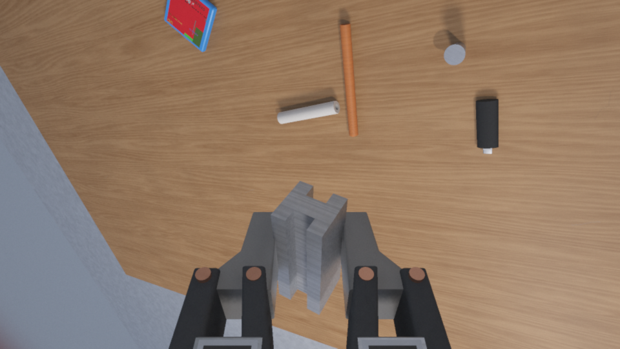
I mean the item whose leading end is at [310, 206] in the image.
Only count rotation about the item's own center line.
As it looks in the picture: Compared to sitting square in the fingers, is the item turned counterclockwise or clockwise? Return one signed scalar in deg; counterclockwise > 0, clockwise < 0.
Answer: -29
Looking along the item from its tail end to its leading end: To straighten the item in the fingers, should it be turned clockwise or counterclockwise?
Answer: clockwise
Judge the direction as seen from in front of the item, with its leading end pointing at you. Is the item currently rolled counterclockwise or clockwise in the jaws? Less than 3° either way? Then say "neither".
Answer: clockwise
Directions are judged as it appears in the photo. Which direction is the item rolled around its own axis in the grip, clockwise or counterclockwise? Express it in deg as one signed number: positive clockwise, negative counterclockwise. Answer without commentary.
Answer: 29
